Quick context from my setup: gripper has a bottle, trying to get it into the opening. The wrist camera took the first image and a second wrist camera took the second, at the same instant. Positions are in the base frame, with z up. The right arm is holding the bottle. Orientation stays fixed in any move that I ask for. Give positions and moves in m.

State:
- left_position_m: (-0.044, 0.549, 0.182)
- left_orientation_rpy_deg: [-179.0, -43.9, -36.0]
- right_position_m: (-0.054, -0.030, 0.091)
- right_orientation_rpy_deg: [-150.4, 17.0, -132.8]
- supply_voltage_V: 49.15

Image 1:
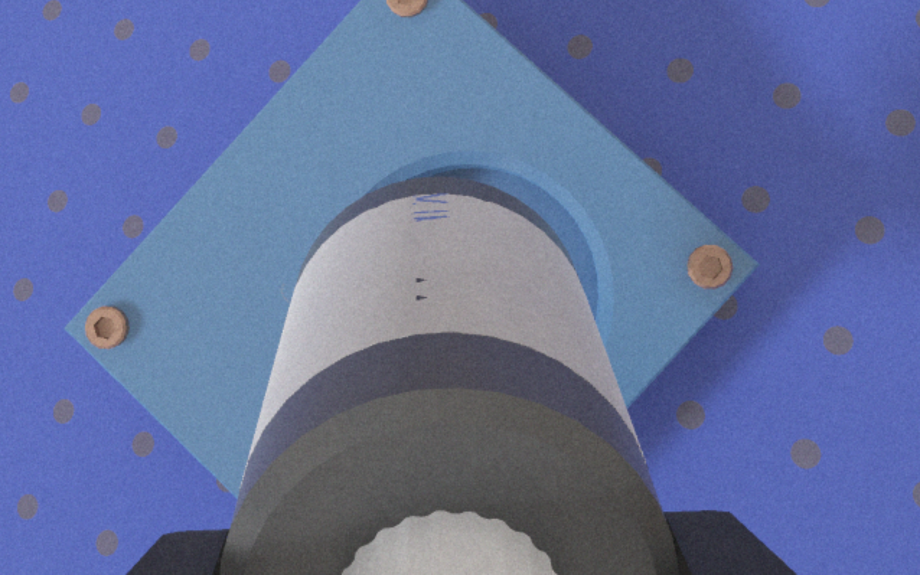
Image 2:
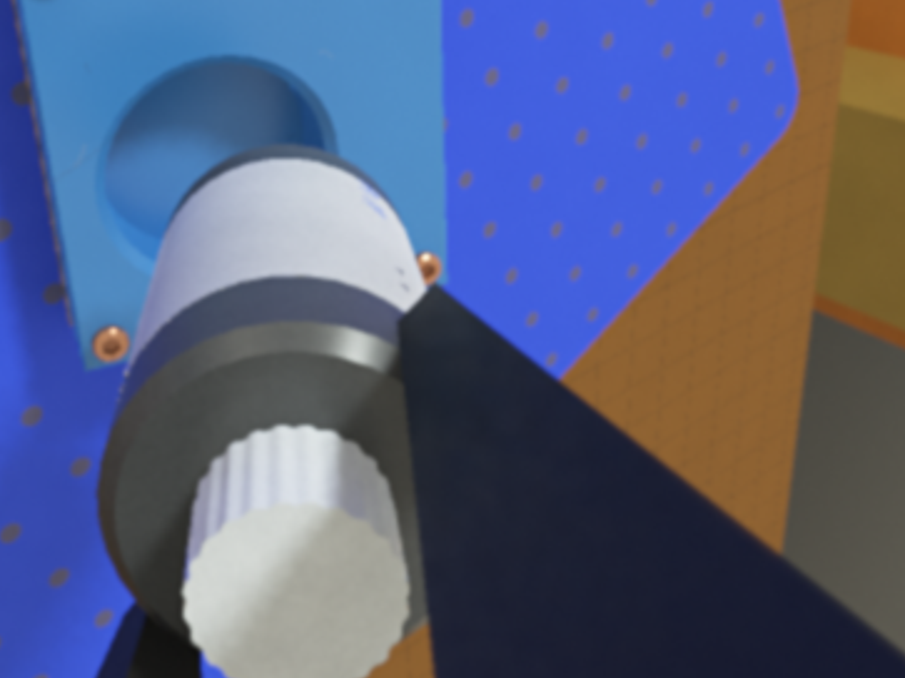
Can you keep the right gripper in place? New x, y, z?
(-0.054, -0.030, 0.091)
